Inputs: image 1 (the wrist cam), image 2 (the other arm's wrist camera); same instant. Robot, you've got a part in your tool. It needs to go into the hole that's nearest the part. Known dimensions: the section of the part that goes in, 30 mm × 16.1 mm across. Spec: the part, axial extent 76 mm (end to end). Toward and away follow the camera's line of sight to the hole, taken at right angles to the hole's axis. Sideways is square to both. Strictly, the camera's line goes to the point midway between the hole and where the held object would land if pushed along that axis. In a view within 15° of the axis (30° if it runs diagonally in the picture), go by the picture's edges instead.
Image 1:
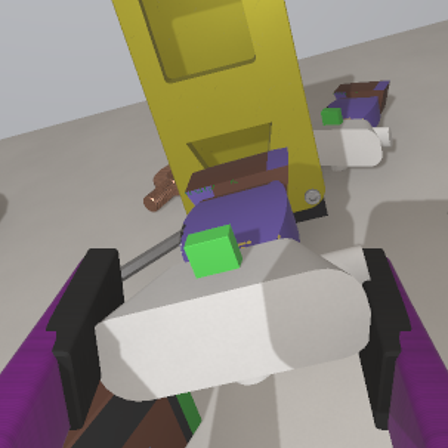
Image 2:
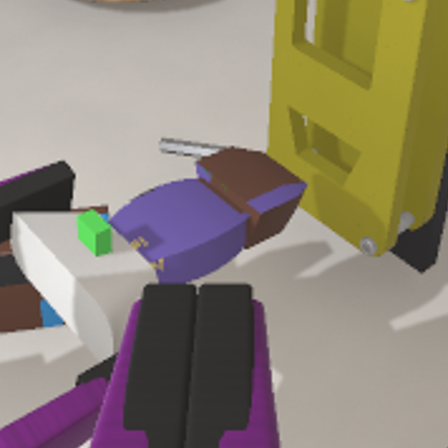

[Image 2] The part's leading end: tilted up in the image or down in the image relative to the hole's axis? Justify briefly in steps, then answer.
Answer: Leading end at [284, 182]
50 mm back along its center line: [142, 247]
If it were straight, that would be at [151, 264]
The difference has a component of 18.7 px up in the image
At about 3.77 px/mm, that's 18.7 / 3.77 = 5.0 mm
Its back end leans asin(5.0 / 50) = 6° that way, so its leading end points down in the image
Answer: Down
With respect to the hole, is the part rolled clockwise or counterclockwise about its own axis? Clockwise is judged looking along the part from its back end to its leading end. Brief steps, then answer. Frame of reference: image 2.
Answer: Across its leading end, its midline runs from [263, 166] to [306, 198]
Matched to the hole, that would run from [263, 165] to [305, 200]
So it's rolled about 3° counterclockwise
Answer: Counterclockwise
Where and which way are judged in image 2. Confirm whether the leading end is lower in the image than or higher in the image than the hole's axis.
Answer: Lower
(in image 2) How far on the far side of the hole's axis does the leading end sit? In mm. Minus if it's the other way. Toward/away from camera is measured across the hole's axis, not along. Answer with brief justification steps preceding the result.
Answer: Image 2: leading end at [284, 182], hole at [321, 149]
Image 1: leading end at [249, 172], hole at [234, 154]
Let g be the gap along the axis, d the offset away from image 2's camera, and s the offset downward in image 2
s ≈ 2.6 mm
In image 2 it looks 14.5 mm out along the axis: 0.8 g + 0.6 d = 14.5
In image 1 it looks 6.0 mm out along the axis: 0.41 g + 0.83 d + 0.38 s = 6.0
Solving: g = 21.6 mm, d = -4.6 mm
Answer: -4.6
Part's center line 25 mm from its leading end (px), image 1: [244, 209]
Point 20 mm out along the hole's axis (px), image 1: [235, 179]
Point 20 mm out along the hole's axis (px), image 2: [276, 177]
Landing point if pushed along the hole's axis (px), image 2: [333, 152]
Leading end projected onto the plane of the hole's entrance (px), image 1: [246, 145]
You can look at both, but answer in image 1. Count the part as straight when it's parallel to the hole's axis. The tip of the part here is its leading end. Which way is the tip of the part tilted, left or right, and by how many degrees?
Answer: Right, 5 degrees
